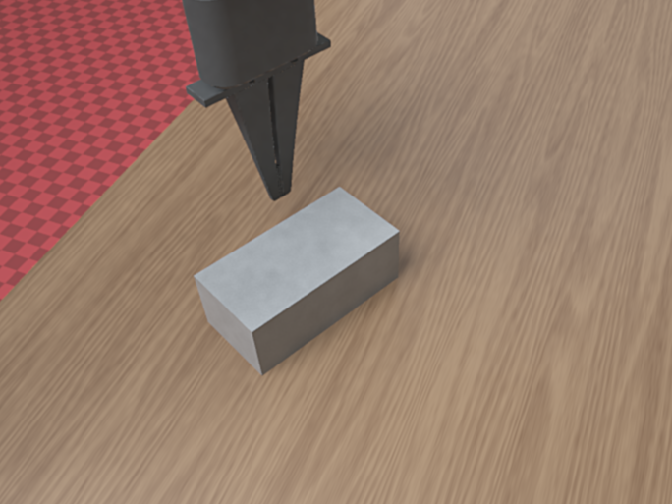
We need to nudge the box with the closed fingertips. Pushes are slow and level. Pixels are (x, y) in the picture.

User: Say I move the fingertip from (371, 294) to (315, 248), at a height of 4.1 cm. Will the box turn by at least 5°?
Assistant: Yes
